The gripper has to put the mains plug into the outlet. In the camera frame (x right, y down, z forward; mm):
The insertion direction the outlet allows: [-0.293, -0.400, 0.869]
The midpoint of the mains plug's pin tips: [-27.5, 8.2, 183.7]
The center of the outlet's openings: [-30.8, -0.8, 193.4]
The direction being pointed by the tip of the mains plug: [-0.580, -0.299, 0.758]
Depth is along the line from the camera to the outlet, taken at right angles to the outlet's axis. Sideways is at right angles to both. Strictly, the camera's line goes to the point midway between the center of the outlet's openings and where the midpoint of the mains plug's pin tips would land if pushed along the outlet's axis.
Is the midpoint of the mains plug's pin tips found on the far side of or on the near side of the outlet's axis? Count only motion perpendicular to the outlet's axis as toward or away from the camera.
Far side
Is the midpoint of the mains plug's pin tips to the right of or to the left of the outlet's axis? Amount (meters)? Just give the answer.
0.0016 m left
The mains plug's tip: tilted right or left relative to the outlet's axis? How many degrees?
18° left
